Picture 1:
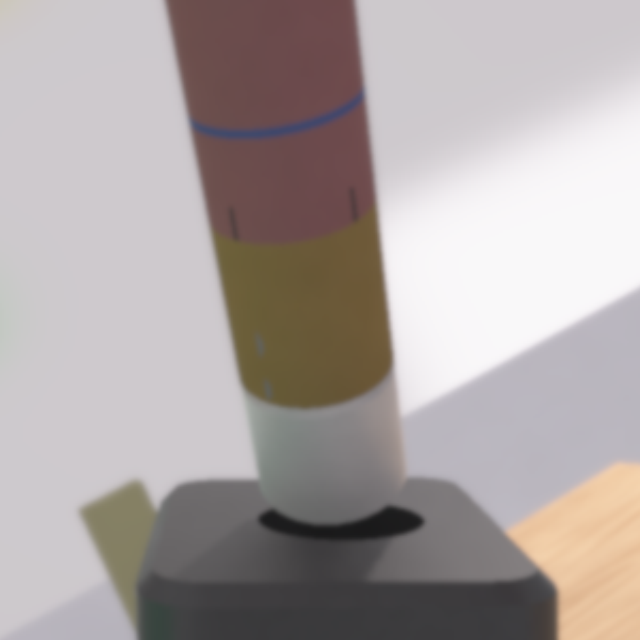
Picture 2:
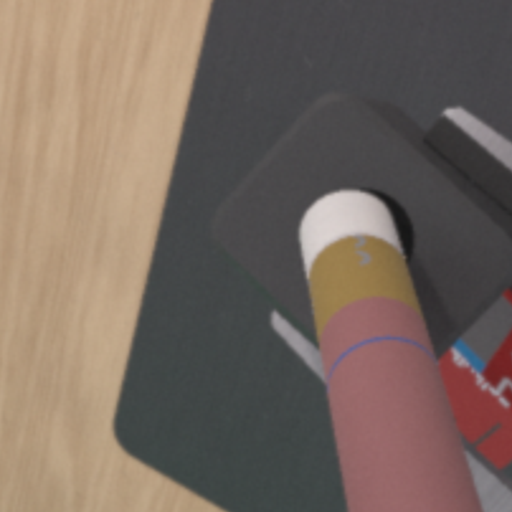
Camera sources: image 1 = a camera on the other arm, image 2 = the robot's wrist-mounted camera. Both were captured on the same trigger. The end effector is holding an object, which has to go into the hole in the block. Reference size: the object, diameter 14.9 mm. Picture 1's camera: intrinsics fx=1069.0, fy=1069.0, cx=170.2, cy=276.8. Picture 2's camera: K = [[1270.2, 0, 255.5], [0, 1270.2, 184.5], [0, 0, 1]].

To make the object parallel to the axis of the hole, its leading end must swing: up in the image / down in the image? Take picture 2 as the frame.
Down
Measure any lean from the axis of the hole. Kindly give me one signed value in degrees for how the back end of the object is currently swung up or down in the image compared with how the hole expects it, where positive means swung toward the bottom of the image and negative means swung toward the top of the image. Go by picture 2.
+25°
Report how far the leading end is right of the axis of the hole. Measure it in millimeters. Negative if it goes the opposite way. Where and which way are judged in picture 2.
-2
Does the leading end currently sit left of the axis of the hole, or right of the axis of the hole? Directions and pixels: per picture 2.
Left
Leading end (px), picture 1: (333, 479)
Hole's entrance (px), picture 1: (340, 518)
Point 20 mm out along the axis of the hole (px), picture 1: (335, 316)
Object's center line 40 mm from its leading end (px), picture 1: (277, 113)
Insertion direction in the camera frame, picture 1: [0.02, 1.00, 0.02]
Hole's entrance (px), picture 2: (363, 238)
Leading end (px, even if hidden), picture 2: (346, 229)
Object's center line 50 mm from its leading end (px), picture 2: (394, 426)
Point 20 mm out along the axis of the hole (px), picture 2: (344, 249)
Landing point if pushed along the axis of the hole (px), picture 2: (349, 227)
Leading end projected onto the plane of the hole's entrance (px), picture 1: (333, 511)
